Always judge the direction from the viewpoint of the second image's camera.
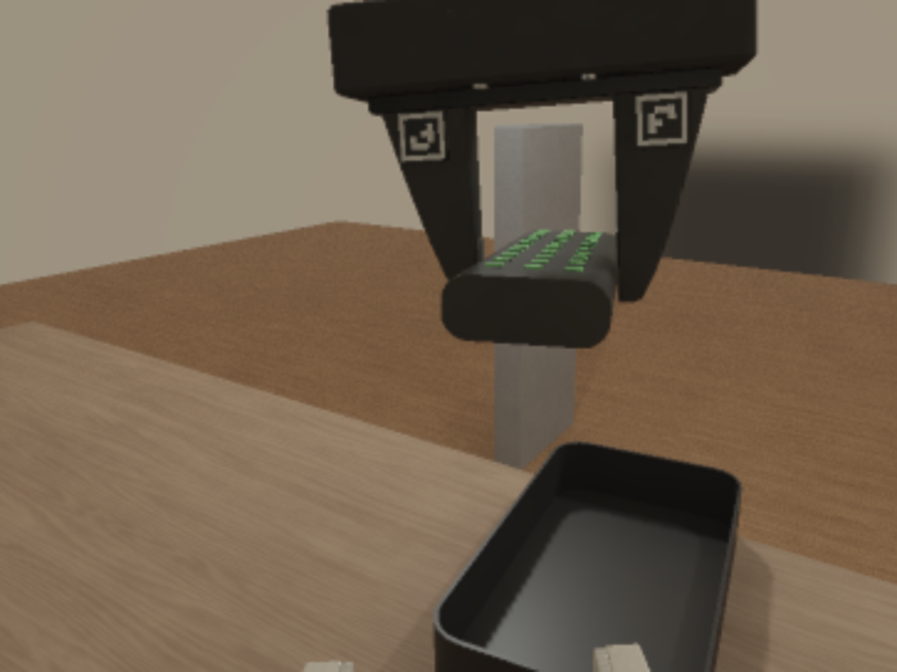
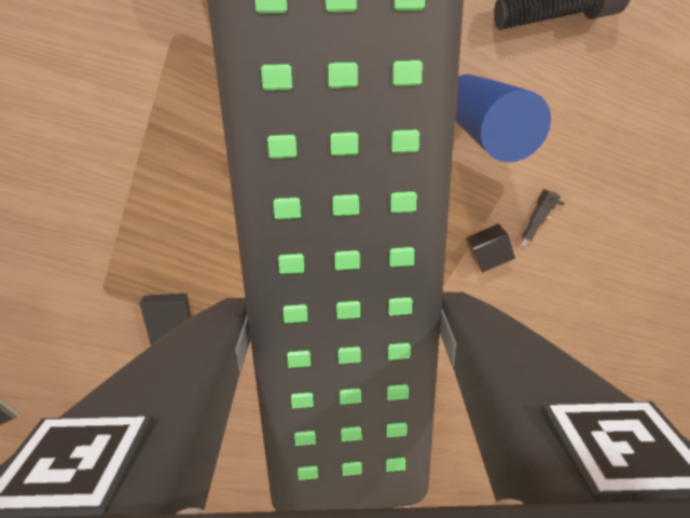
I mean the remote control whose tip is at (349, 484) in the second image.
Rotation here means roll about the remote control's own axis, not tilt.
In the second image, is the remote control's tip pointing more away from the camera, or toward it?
Away

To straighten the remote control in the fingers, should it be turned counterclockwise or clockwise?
Clockwise
